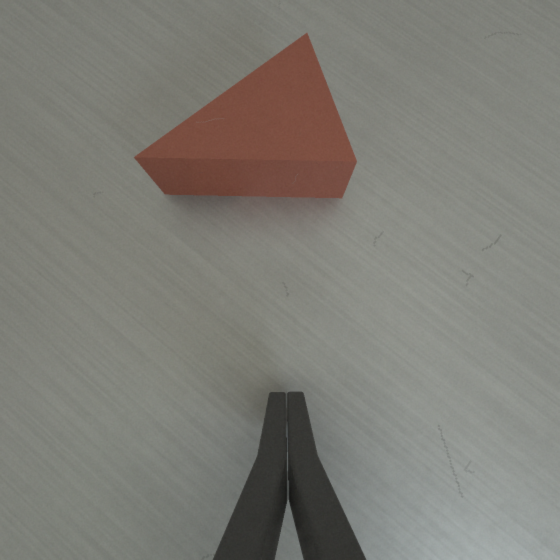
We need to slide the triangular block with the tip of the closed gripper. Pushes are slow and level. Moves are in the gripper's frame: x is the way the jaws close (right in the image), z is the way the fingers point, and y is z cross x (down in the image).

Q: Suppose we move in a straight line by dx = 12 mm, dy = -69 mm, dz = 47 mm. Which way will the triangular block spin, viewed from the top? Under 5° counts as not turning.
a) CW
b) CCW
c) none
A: b

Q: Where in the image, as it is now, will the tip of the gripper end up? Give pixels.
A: [322, 118]

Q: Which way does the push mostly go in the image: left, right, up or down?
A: up

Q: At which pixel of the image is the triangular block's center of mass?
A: [268, 140]
